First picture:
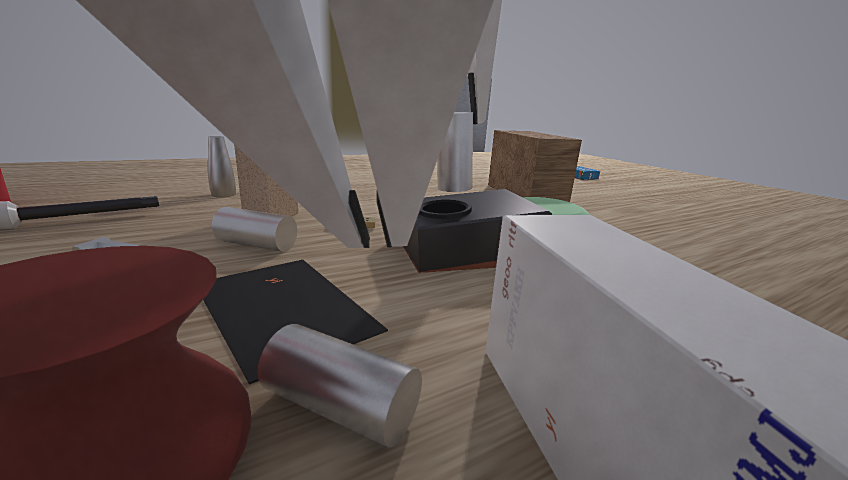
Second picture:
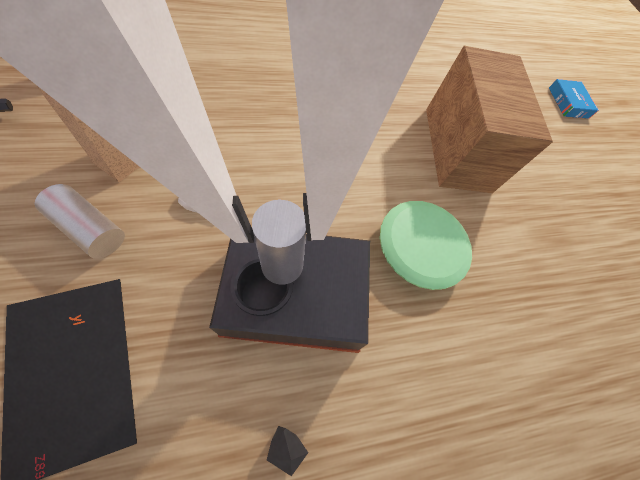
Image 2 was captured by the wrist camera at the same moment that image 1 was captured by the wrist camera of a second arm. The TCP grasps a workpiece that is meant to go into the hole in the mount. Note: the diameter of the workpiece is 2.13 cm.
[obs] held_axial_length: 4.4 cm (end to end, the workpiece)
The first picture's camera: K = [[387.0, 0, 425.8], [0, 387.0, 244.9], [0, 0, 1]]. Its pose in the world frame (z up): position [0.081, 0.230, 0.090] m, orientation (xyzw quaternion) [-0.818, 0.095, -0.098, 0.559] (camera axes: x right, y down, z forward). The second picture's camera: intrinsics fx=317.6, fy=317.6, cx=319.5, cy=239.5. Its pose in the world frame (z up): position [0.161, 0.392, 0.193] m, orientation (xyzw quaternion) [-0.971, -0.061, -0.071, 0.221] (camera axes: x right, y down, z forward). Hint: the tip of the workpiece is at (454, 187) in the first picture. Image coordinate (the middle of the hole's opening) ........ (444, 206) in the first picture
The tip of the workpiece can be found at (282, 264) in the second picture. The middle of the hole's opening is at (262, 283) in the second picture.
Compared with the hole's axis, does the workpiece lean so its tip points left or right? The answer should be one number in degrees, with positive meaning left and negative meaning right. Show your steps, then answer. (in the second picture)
Tip at (282, 264)
30 mm back along its center line: (280, 238)
If it were straight, that would be at (280, 239)
The difference has a component of 0.5 px right
At about 2.36 px/mm, that's 0.5 / 2.36 = 0.2 mm
Its back end leans asin(0.2 / 30) = 0° that way
Final answer: 0

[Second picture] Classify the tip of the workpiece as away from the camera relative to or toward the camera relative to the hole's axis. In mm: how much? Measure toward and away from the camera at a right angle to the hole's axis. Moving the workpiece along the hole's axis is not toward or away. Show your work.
The second picture: tip at (282, 264), hole at (262, 283)
The first picture: tip at (454, 187), hole at (444, 206)
Let g be the gap along the axis, d the offset away from the second picture's camera, and s the offset to the right in the second picture
s ≈ 11.9 mm
In the second picture it looks 6.3 mm out along the axis: 0.32 g + 0.94 d - 0.1 s = 6.3
In the first picture it looks 10.9 mm out along the axis: 0.96 g + 0.23 d + 0.17 s = 10.9
Solving: g = 8.0 mm, d = 5.2 mm
Final answer: Away, 5.2 mm

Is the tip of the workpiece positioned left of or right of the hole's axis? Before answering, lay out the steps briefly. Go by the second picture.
Tip at (282, 264), hole at (262, 283)
Gap along the axis ≈ 8.1 mm
Pushed straight in, it lands at (282, 270)
Its miss has a component of 22.9 px right
Scale that way ≈ 1.92 px/mm
Offset = 22.9 / 1.92 = 11.9 mm
Final answer: Right
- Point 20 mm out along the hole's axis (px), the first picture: (443, 172)
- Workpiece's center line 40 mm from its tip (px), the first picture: (454, 119)
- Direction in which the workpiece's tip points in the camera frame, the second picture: [-0.08, 0.44, 0.89]
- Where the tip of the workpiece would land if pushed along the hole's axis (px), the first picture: (454, 200)

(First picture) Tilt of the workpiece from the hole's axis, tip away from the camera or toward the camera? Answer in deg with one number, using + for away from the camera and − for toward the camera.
-1

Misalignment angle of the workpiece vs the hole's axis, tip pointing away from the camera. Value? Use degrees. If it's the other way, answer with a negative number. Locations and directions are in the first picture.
-1

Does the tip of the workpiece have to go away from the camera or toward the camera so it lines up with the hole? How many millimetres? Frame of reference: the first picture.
Toward, 11.3 mm

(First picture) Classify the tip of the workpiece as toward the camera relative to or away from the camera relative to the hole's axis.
Away
